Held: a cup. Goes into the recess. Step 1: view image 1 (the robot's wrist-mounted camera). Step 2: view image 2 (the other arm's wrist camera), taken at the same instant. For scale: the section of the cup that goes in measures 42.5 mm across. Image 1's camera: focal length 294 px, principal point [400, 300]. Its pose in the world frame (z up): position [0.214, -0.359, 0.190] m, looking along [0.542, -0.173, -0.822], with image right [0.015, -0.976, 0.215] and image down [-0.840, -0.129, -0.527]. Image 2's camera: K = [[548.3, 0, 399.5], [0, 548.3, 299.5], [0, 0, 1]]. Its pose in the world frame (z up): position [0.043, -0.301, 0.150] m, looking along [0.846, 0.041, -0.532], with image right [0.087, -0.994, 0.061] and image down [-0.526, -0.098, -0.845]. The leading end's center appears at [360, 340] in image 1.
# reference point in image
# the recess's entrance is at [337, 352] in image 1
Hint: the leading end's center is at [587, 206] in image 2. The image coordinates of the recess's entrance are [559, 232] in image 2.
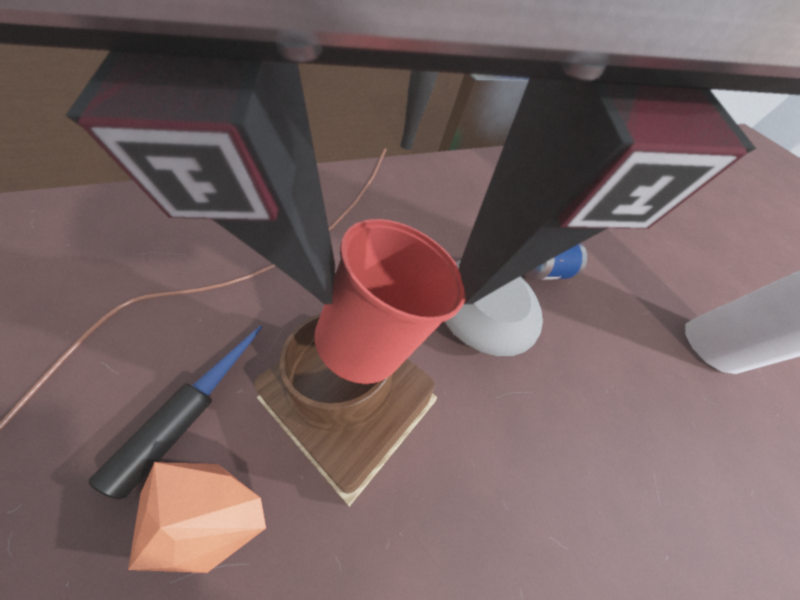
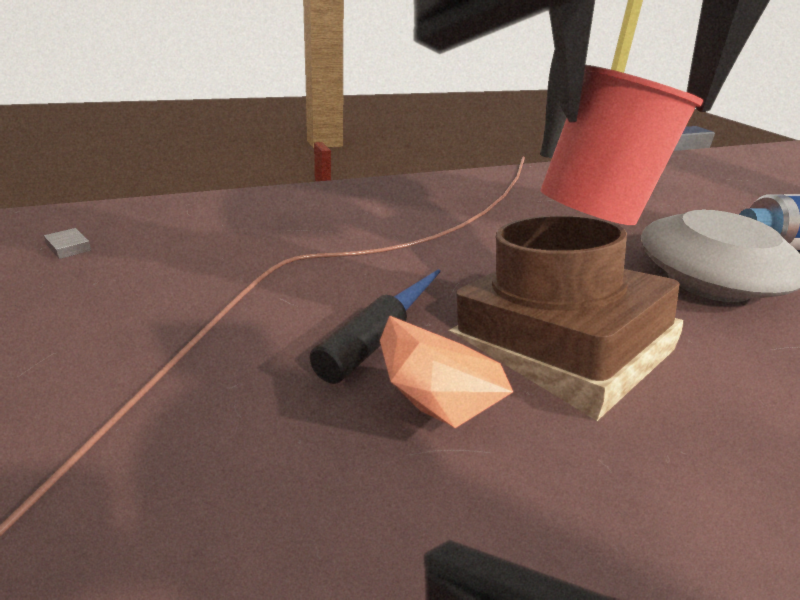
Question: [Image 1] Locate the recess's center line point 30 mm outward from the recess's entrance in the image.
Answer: [330, 315]

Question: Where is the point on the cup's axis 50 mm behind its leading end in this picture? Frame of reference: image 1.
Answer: [405, 267]

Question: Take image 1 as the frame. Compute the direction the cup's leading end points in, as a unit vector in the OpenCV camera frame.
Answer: [-0.41, 0.61, 0.67]

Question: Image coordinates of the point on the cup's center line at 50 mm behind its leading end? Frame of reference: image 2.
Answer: [639, 87]

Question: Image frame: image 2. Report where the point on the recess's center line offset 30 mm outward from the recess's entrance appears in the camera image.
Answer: [561, 163]

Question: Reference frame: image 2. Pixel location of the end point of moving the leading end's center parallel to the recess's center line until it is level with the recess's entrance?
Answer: [586, 230]

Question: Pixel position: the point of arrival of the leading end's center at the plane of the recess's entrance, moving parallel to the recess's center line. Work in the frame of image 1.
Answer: [361, 352]

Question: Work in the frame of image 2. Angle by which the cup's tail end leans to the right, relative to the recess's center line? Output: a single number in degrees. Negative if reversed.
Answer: 20.1
